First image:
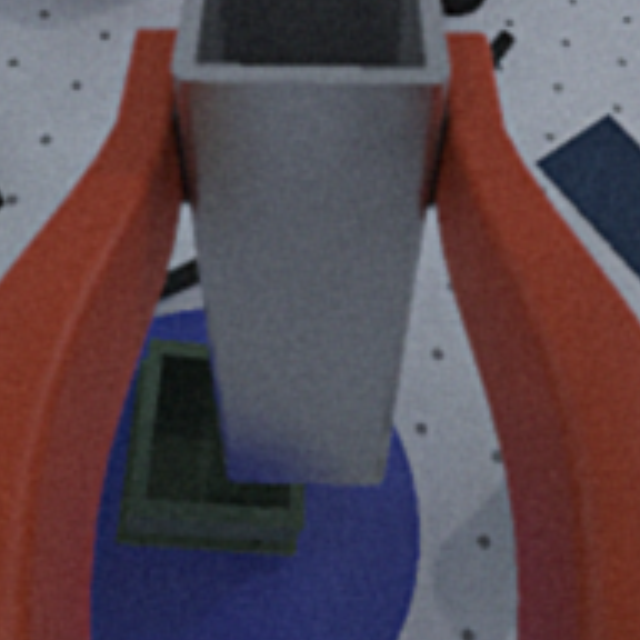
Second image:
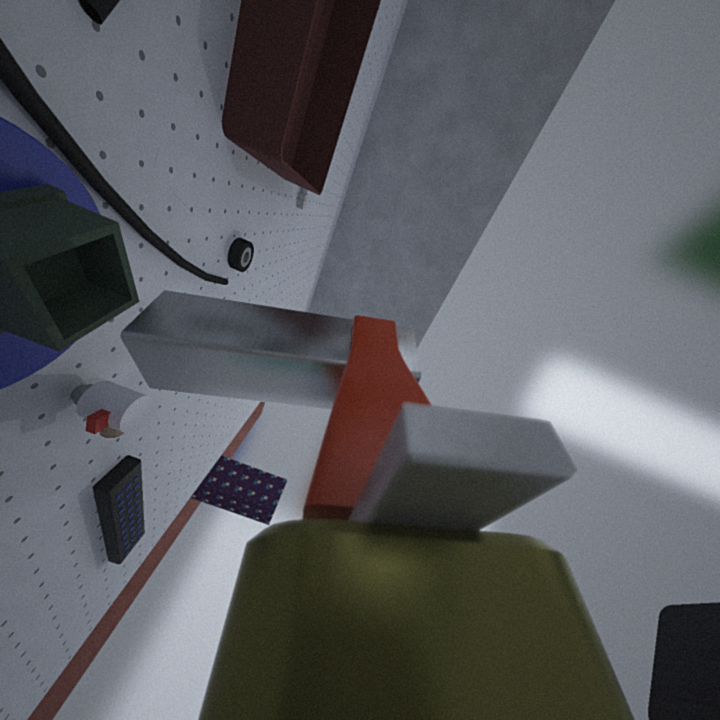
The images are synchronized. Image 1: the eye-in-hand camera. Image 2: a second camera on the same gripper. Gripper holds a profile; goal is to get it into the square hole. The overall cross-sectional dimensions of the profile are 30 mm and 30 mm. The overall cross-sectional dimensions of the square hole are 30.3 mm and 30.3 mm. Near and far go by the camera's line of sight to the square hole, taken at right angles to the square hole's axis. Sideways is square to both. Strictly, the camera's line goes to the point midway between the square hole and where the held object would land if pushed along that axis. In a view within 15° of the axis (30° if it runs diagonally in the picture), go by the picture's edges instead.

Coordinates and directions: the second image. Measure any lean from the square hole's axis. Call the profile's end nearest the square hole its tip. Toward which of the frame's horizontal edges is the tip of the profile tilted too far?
Toward the bottom edge
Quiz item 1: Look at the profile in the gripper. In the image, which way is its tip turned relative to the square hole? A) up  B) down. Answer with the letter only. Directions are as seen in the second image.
B
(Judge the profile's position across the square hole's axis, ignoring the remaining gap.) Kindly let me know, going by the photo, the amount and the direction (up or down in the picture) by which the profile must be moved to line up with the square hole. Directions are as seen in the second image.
Up, 9.0 mm
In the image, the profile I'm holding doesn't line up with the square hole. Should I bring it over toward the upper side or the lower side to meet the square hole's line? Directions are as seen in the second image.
upper
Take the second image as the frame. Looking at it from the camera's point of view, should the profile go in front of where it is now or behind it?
front
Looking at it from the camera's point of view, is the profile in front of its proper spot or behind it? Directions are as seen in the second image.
behind
